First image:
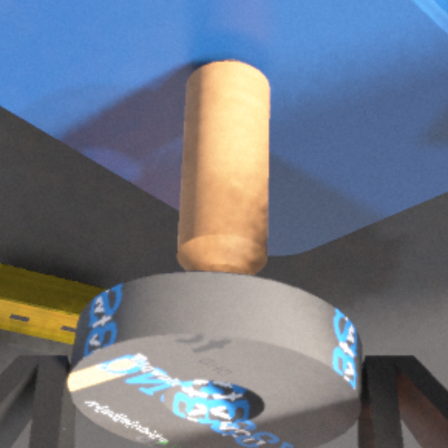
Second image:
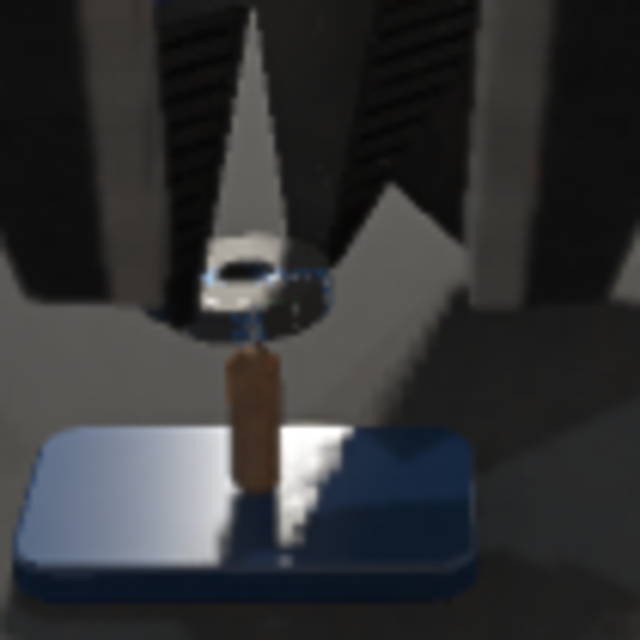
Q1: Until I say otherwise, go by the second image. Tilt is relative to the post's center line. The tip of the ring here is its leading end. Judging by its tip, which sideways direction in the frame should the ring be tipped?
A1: Left
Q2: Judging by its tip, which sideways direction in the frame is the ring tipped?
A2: Right
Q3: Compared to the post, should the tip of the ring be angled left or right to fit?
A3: Left.
